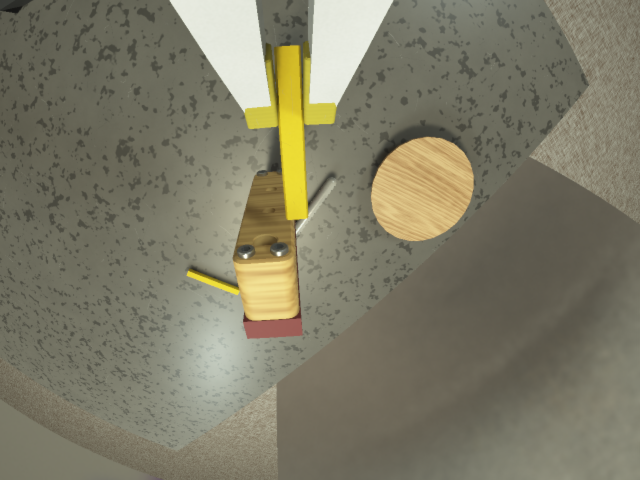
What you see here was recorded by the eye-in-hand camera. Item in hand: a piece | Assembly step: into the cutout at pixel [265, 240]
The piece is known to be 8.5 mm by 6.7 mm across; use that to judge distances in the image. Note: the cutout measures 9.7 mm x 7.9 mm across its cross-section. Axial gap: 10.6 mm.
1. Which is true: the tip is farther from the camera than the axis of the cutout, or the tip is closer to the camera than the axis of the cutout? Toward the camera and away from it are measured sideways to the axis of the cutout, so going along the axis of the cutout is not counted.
Closer
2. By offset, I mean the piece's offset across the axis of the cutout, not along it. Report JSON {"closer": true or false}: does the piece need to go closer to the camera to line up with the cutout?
{"closer": false}
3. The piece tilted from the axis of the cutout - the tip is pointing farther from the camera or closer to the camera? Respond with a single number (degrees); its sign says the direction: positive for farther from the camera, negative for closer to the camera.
0
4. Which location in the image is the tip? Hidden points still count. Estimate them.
(297, 216)
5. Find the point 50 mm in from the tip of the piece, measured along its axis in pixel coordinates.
(288, 79)
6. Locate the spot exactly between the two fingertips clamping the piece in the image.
(290, 116)
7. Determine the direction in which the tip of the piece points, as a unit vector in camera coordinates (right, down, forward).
[0.03, 0.86, 0.51]
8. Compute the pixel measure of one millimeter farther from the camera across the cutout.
1.3
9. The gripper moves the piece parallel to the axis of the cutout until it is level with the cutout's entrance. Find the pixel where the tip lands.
(298, 240)
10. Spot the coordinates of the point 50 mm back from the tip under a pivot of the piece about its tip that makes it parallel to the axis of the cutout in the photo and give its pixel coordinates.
(288, 79)
